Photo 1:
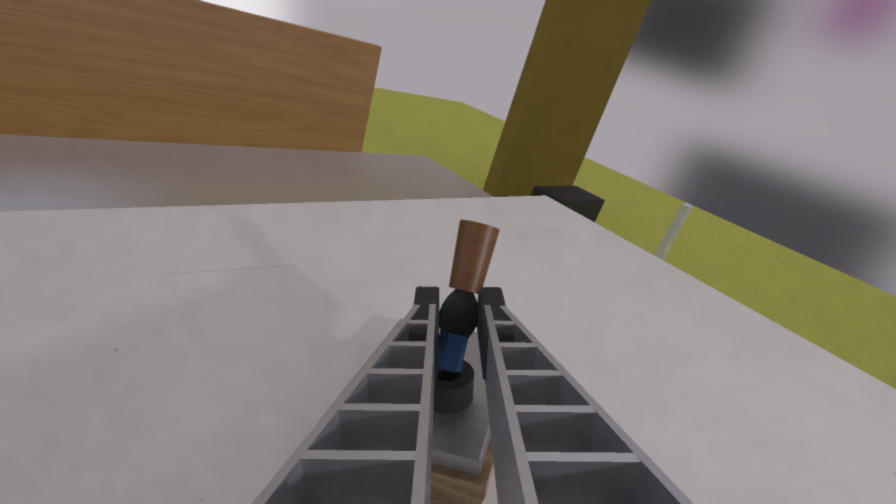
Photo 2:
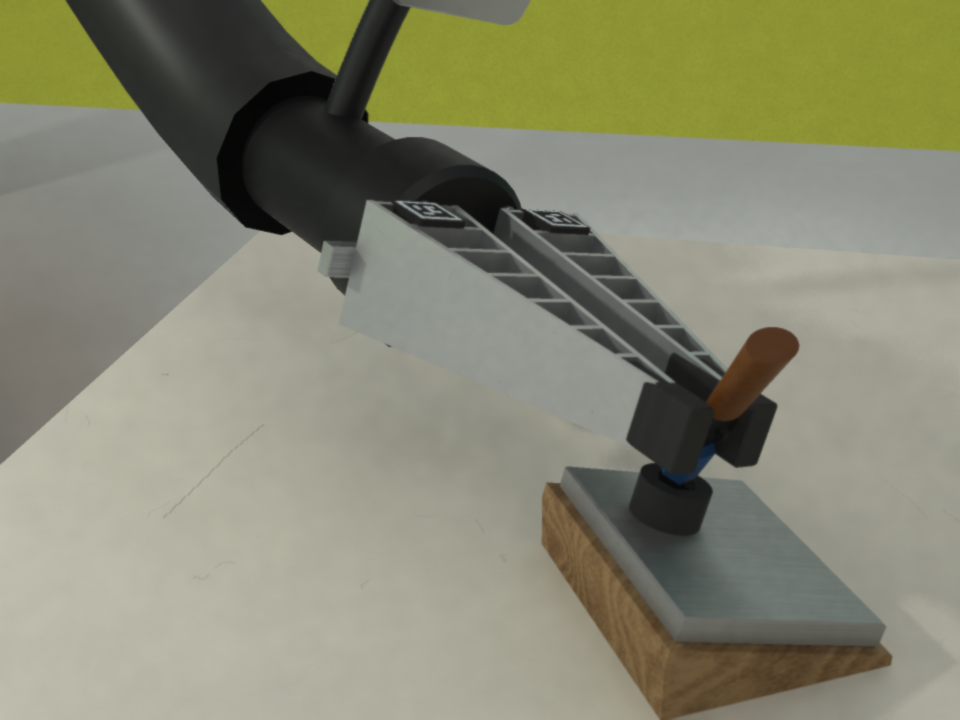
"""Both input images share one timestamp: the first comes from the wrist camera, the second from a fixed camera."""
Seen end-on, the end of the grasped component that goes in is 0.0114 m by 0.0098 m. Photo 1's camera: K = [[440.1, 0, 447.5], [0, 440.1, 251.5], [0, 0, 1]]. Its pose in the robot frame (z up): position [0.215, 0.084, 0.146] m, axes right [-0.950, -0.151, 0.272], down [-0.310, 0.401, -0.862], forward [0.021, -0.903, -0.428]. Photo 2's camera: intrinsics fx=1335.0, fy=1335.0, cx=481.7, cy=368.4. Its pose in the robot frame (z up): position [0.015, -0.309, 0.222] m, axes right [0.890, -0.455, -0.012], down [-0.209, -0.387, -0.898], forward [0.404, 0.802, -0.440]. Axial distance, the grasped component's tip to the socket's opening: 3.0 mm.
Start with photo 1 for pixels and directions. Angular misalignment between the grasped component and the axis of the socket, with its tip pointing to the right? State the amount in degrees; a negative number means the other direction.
-12
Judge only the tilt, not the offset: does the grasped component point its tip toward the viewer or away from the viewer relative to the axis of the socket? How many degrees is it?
28° toward
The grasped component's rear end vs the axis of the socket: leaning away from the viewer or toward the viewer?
away
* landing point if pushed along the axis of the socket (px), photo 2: (673, 477)
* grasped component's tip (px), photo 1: (446, 368)
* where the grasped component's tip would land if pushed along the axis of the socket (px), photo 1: (446, 374)
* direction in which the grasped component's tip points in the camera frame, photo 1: [-0.23, 0.97, -0.10]
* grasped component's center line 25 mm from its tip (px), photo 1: (461, 304)
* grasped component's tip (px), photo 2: (677, 468)
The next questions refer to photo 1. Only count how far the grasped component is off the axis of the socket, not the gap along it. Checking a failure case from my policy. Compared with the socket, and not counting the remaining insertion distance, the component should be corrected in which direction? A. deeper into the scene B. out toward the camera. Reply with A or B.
A
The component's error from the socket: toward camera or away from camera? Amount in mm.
Toward camera, 2 mm.
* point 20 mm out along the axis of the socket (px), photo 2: (698, 415)
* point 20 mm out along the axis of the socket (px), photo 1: (448, 327)
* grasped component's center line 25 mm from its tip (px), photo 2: (716, 417)
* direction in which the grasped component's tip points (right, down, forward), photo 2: [-0.30, 0.58, 0.76]
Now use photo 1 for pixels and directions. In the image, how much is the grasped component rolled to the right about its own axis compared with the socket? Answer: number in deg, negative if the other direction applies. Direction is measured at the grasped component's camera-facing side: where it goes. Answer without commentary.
22
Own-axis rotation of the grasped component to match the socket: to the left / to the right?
left
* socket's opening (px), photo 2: (676, 480)
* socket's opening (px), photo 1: (447, 372)
